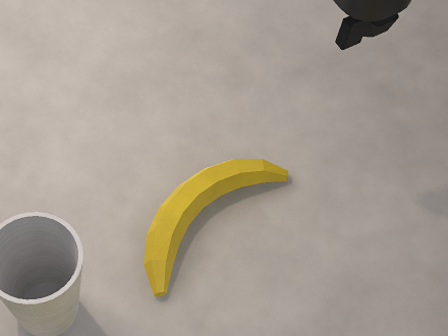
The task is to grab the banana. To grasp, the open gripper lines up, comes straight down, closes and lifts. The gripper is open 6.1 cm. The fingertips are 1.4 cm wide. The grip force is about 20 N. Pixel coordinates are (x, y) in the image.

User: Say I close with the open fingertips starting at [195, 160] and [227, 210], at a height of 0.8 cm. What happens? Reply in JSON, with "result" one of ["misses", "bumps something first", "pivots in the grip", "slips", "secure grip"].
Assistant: {"result": "secure grip"}
